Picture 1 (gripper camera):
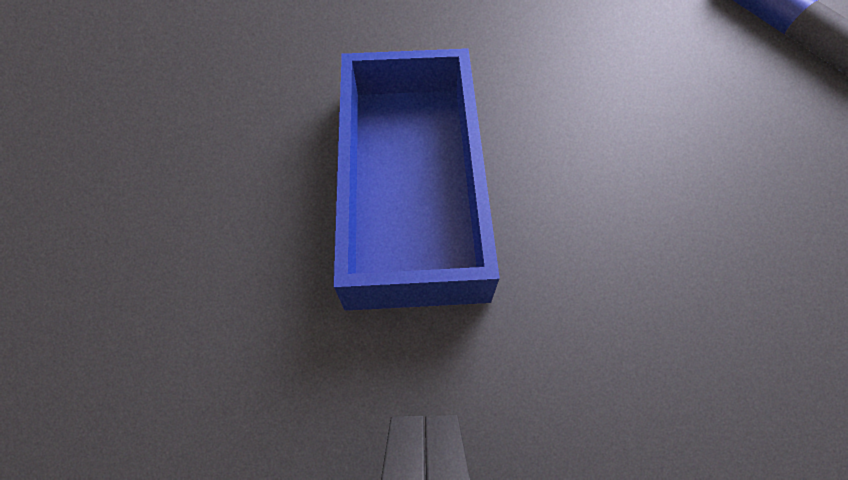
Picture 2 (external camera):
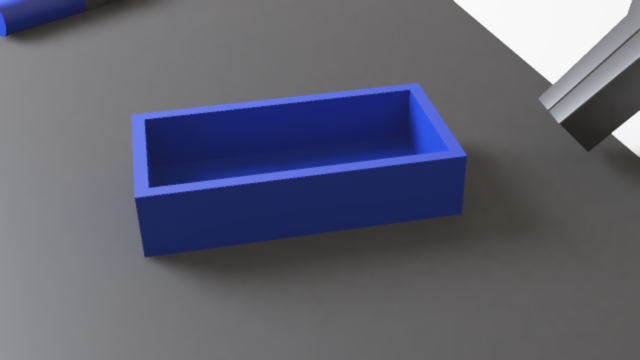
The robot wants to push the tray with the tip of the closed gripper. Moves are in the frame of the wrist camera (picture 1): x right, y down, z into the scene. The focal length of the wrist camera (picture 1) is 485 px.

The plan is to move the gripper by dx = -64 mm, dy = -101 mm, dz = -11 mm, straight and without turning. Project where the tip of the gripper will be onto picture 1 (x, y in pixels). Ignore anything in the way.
(165, 55)

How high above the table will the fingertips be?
69 mm

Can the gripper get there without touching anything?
Yes

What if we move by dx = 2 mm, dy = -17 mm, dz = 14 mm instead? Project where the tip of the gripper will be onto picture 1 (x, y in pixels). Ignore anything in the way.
(432, 364)
